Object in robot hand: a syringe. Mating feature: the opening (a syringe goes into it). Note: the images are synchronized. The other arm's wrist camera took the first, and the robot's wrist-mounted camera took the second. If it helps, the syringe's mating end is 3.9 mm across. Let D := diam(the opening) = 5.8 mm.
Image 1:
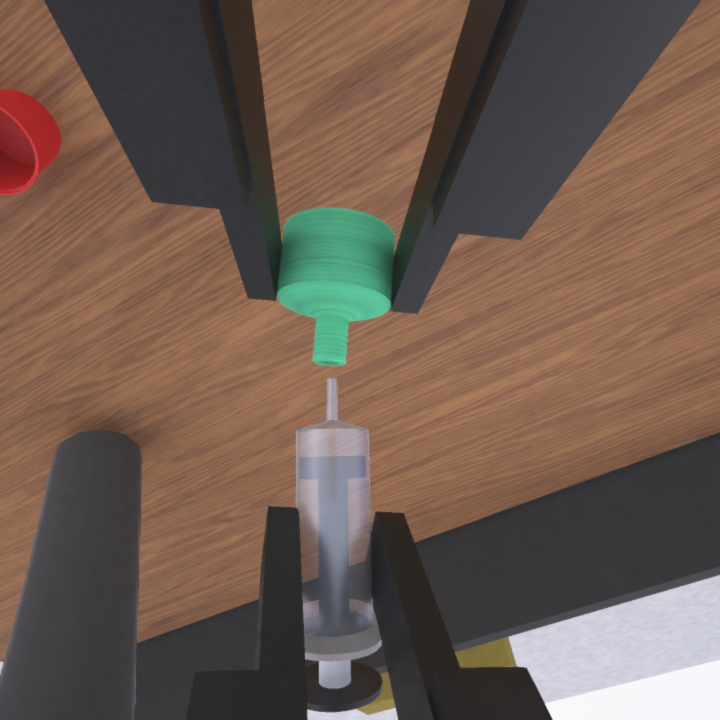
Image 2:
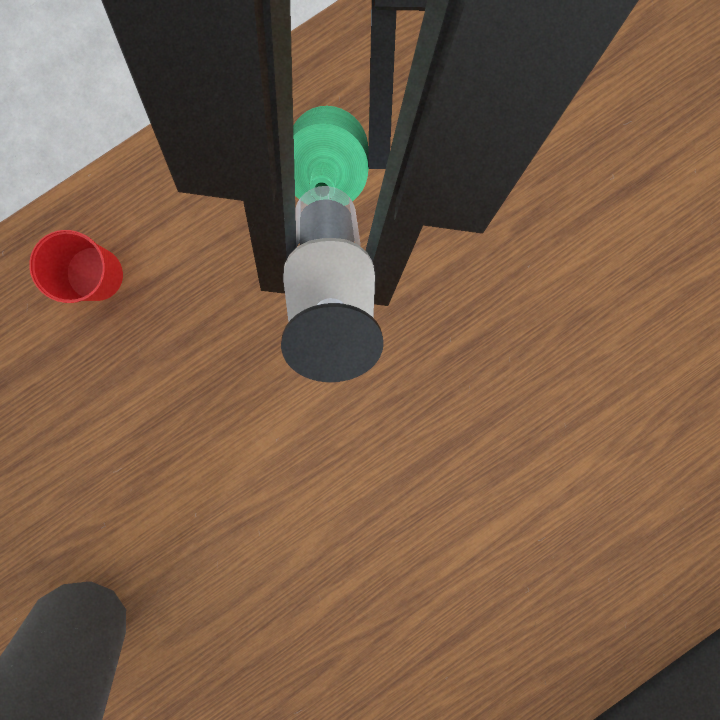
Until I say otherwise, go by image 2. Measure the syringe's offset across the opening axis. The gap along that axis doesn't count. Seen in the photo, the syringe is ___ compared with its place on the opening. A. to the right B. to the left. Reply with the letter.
A
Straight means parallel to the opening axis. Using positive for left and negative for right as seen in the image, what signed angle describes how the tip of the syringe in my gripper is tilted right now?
5.3°
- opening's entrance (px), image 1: (329, 363)
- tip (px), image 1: (331, 378)
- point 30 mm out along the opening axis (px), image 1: (320, 462)
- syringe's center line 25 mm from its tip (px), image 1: (332, 461)
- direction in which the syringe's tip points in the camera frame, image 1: [-0.02, -0.98, 0.18]
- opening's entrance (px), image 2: (321, 189)
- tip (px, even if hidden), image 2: (324, 195)
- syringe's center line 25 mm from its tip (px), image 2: (326, 228)
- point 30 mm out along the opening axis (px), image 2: (315, 227)
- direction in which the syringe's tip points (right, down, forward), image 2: [-0.08, -0.70, 0.71]
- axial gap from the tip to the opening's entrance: 4.7 mm
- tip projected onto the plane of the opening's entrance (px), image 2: (325, 190)
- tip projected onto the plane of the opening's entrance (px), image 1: (333, 363)
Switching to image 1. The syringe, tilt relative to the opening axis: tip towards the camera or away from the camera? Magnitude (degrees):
0.7° towards
